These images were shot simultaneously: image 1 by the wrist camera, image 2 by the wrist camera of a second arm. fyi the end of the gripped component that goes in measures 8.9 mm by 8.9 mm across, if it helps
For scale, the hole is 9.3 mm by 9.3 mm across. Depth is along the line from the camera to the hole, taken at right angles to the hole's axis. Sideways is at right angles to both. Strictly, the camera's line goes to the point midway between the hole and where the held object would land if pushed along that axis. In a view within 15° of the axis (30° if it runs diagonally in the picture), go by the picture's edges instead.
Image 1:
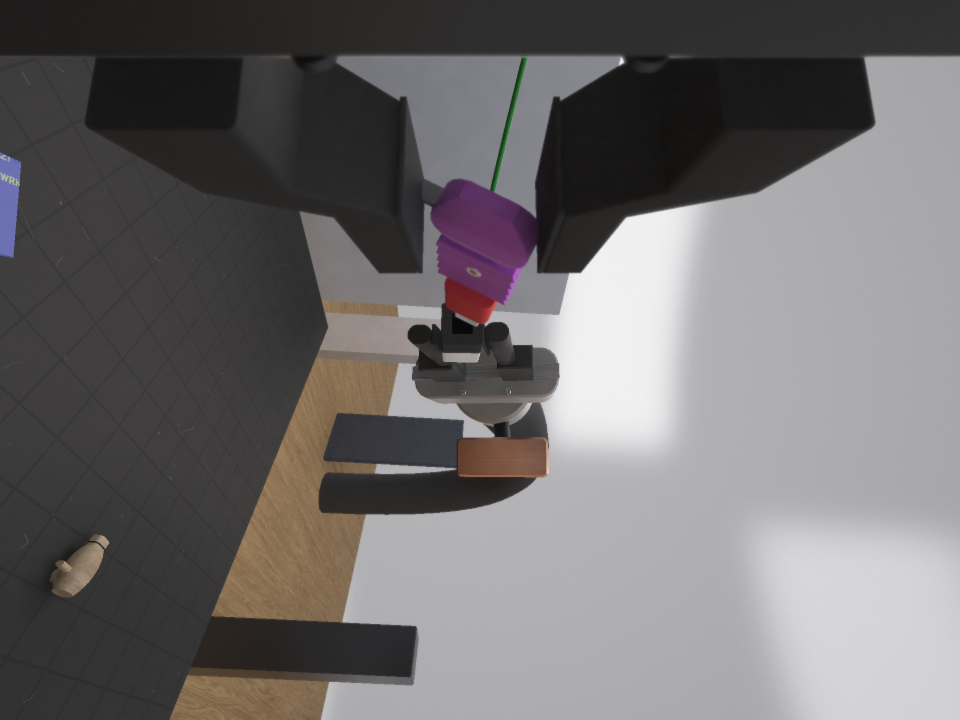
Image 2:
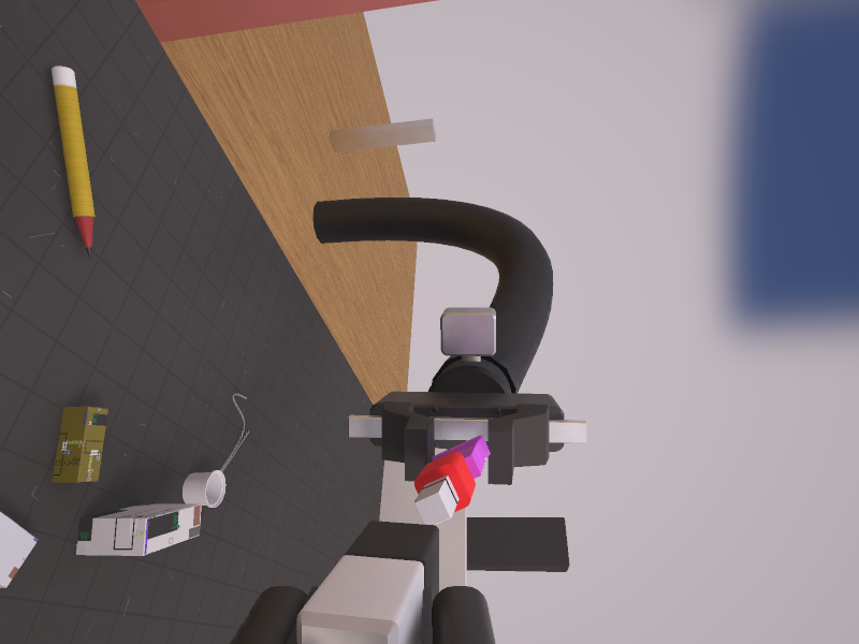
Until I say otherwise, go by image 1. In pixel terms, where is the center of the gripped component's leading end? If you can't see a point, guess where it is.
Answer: (471, 312)
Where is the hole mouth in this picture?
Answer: (462, 323)
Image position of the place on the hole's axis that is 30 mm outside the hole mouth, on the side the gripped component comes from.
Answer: (464, 302)
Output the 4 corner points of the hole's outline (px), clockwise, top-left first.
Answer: (452, 313), (473, 313), (473, 334), (451, 333)
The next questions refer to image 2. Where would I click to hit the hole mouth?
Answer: (403, 558)
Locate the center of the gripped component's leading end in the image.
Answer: (432, 510)
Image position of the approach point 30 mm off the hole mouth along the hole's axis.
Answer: (425, 515)
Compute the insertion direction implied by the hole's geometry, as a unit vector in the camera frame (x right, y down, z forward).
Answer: [-0.18, 0.00, -0.98]
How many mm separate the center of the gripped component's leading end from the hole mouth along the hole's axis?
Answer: 26.9 mm
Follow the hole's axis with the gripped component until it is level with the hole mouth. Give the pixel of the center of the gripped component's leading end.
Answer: (413, 548)
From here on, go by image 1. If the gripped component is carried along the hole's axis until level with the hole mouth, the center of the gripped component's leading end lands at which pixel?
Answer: (468, 330)
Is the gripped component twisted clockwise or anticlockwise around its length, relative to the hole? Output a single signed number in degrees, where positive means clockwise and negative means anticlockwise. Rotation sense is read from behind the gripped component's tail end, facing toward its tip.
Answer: 26
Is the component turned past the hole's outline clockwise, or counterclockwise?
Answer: clockwise
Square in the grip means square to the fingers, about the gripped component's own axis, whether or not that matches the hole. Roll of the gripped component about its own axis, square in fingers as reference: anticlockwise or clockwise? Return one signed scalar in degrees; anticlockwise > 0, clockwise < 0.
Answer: -26
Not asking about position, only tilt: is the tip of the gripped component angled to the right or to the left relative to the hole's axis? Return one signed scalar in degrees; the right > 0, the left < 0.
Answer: 0
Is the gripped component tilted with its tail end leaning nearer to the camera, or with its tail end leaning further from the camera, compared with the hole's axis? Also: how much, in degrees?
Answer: 0°
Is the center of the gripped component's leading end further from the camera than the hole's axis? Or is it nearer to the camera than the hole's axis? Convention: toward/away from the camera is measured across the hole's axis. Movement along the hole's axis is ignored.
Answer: Nearer
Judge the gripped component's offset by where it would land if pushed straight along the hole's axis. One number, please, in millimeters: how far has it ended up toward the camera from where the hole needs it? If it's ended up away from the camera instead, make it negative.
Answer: +2.6 mm
